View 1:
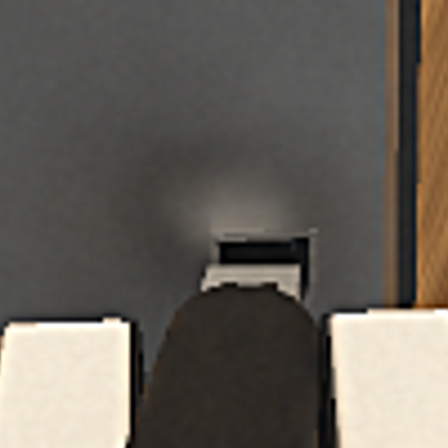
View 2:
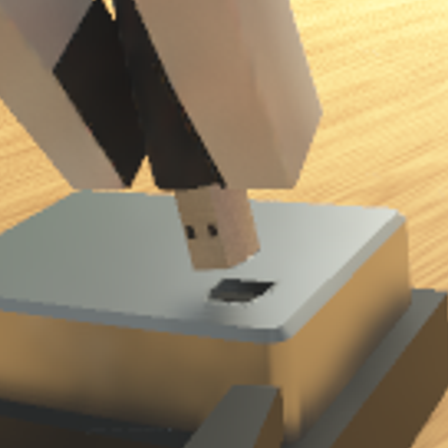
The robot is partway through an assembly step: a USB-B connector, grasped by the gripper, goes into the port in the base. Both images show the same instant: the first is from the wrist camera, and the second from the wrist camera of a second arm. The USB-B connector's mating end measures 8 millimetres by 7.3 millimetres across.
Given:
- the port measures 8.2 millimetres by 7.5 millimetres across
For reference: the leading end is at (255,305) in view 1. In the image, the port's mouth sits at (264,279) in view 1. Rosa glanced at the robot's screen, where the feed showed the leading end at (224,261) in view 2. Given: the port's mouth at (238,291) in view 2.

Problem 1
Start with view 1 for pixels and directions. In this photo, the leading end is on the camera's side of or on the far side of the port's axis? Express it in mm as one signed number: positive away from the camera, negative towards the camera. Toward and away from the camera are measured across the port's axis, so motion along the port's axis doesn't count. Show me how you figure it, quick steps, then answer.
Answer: View 1: leading end at (255,305), port at (264,279)
View 2: leading end at (224,261), port at (238,291)
Let g be the gap along the axis, d the offset away from view 1's camera, and s the offset to the right in view 1
s ≈ -1.4 mm
In view 1 it looks 2.0 mm out along the axis: 0.33 g + 0.94 d + 0.01 s = 2.0
In view 2 it looks 4.2 mm out along the axis: 0.93 g - 0.36 d - 0.12 s = 4.2
Solving: g = 4.5 mm, d = 0.5 mm
Final answer: 0.5
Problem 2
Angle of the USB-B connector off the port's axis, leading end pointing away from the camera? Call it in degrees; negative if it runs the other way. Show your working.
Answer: Leading end at (255,305)
30 mm back along its center line: (224,441)
If it were straight, that would be at (286,443)
The difference has a component of 14.3 px towards the camera
At about 12.46 px/mm, that's 14.3 / 12.46 = 1.1 mm
Its back end leans asin(1.1 / 30) = 2° that way, so its leading end points away from the camera
Final answer: 2
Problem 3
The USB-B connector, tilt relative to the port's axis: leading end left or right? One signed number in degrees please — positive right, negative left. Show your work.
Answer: Leading end at (255,305)
30 mm back along its center line: (224,441)
If it were straight, that would be at (286,443)
The difference has a component of 59.7 px left
At about 13.66 px/mm, that's 59.7 / 13.66 = 4.4 mm
Its back end leans asin(4.4 / 30) = 8° that way, so its leading end points right
Final answer: 8
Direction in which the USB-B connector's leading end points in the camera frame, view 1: [0.07, -0.46, 0.88]
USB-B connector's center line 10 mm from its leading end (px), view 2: (206,191)
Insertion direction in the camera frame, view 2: [0.03, 0.94, 0.34]
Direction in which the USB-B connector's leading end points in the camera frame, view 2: [0.17, 0.94, 0.28]
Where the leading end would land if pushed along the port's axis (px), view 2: (227,292)
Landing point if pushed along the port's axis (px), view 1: (251,288)
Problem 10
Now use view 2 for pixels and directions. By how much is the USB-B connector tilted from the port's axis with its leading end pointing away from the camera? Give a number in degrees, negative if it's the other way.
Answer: -5
